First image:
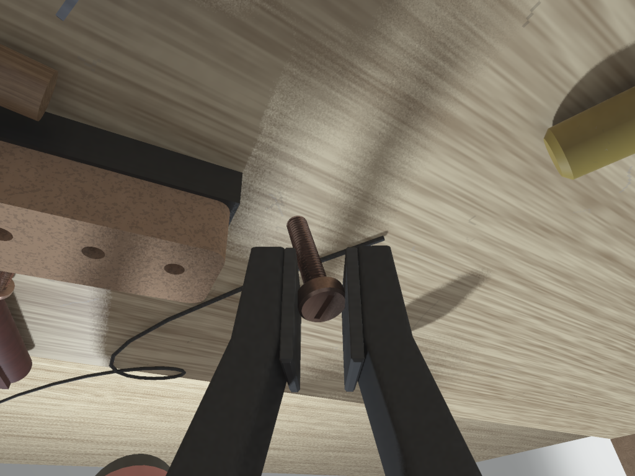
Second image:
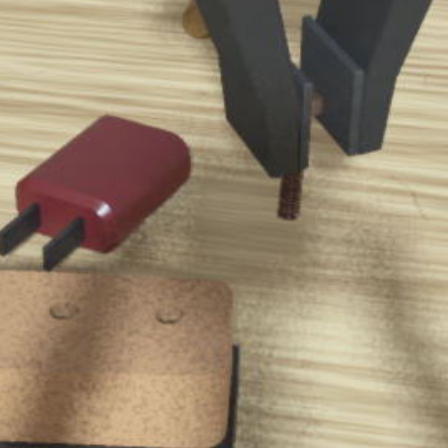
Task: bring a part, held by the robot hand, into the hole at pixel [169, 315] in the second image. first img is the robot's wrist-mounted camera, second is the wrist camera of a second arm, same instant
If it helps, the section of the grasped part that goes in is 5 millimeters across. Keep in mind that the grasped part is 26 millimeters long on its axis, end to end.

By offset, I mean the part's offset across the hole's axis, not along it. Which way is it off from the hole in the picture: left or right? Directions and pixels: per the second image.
Right
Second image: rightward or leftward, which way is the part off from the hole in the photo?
rightward
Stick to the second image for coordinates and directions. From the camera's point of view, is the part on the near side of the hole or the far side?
The far side.
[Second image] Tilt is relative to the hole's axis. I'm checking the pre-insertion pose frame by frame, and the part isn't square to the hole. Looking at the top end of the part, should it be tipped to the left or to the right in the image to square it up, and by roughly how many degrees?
To the left, about 4°
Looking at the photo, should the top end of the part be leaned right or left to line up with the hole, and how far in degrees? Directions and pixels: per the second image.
Left, 4°
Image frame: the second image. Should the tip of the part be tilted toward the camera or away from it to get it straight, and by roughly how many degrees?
Away from the camera, 16°
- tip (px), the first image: (296, 223)
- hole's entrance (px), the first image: (174, 269)
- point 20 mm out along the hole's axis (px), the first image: (161, 337)
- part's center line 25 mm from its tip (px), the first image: (322, 301)
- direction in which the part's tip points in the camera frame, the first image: [-0.23, -0.63, 0.74]
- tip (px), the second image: (287, 217)
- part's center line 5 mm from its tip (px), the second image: (290, 194)
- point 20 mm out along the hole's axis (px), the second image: (167, 227)
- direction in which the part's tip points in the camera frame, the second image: [-0.10, 0.95, 0.31]
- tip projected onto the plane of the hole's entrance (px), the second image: (287, 224)
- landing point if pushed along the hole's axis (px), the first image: (296, 217)
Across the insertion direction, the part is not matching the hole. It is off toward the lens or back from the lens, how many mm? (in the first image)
Toward the lens, 26 mm.
